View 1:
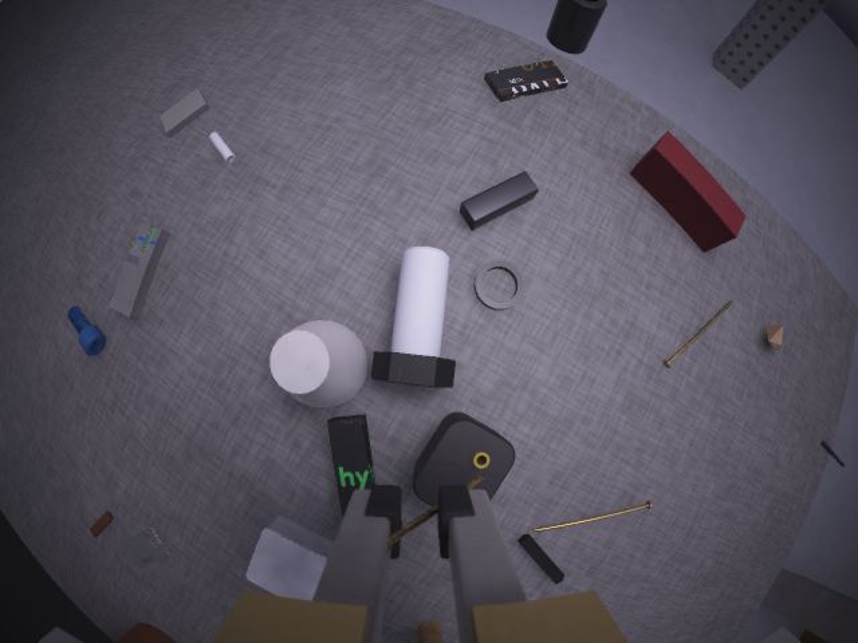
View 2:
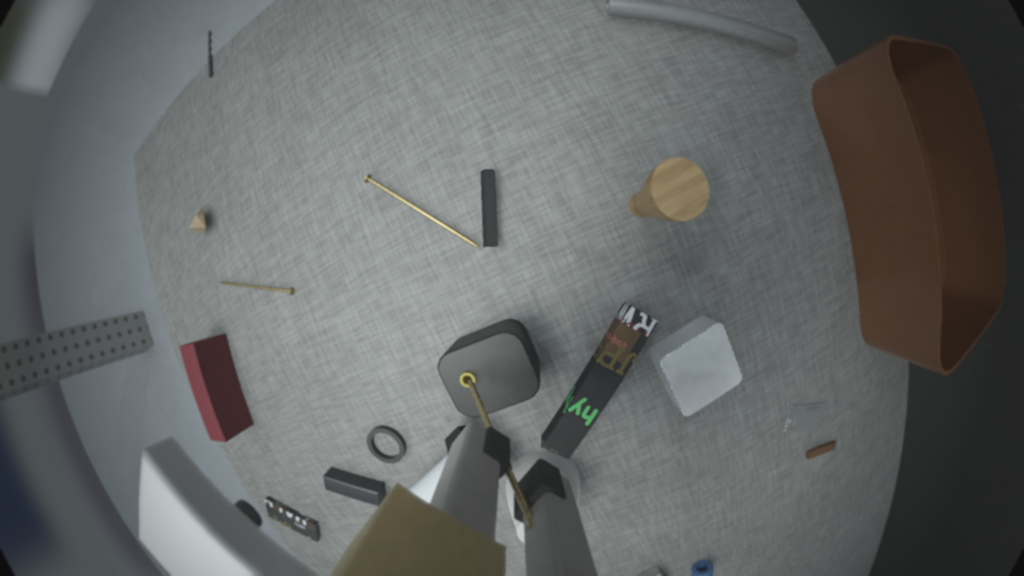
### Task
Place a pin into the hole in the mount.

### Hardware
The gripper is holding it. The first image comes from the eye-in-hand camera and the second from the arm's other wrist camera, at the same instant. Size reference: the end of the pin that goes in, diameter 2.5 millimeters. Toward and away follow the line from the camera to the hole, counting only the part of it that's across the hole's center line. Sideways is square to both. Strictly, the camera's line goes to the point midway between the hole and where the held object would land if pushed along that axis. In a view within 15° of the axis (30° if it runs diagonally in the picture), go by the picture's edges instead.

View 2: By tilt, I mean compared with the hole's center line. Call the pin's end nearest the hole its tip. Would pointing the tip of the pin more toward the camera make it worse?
Yes
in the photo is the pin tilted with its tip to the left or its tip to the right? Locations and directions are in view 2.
left
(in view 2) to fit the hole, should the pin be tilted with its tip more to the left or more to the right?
right
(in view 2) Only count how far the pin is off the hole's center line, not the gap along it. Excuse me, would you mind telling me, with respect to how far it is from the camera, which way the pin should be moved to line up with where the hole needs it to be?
Farther from the camera
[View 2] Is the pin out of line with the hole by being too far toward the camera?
Yes
